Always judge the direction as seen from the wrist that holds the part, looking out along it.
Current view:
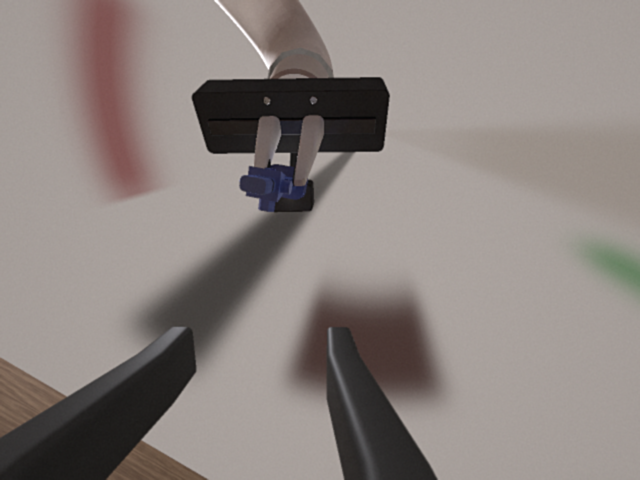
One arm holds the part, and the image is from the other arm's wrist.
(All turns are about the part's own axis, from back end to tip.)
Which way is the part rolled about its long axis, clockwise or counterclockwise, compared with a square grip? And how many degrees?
counterclockwise, 11°

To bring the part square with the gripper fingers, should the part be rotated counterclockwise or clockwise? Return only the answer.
clockwise
